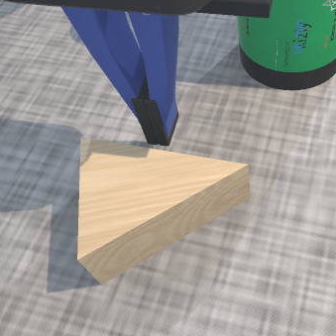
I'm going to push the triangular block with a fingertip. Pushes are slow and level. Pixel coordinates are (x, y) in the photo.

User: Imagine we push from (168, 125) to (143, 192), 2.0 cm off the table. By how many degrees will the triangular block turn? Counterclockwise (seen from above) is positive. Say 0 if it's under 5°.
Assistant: 0
